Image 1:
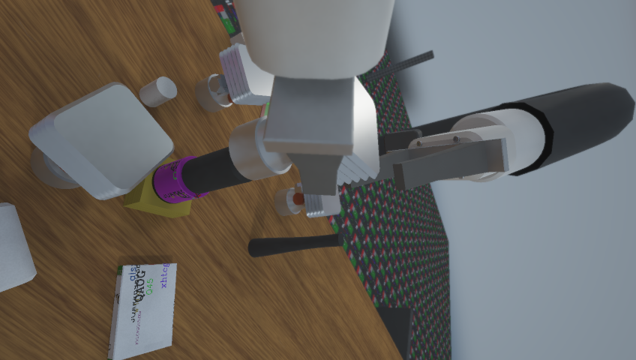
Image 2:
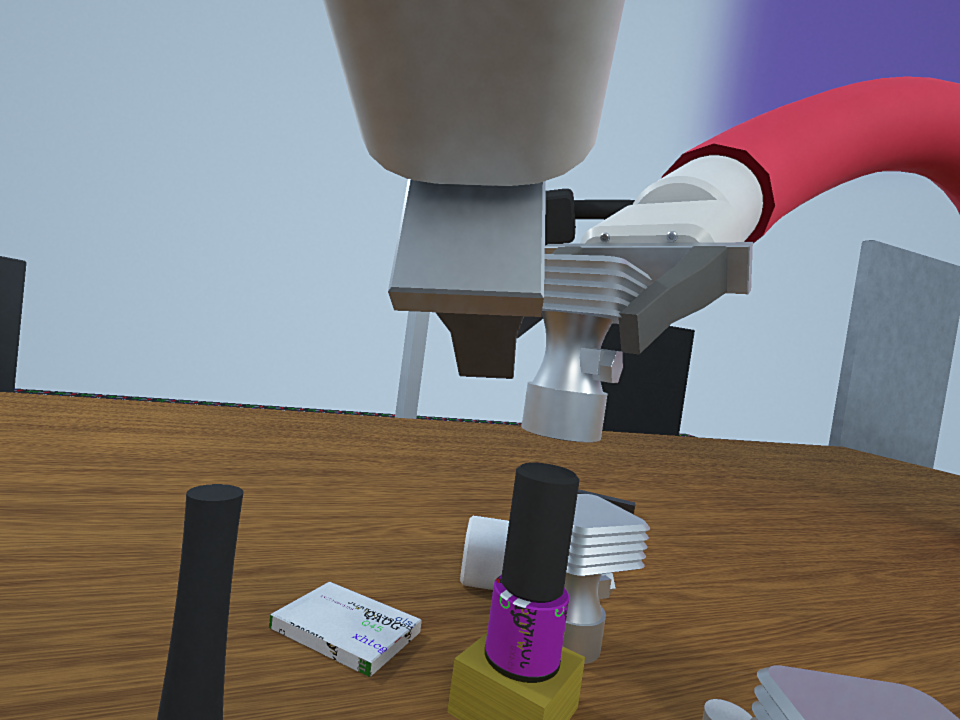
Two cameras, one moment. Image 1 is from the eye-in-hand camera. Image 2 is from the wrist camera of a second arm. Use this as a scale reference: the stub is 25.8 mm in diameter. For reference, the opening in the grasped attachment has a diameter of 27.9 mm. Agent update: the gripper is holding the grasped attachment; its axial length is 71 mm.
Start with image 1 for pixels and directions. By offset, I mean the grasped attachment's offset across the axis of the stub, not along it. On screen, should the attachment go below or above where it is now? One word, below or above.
below

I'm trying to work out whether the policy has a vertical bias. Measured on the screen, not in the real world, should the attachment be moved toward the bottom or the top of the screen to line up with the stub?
Bottom

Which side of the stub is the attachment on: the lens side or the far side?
the lens side

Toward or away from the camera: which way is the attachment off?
Toward the camera

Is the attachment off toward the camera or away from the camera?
toward the camera
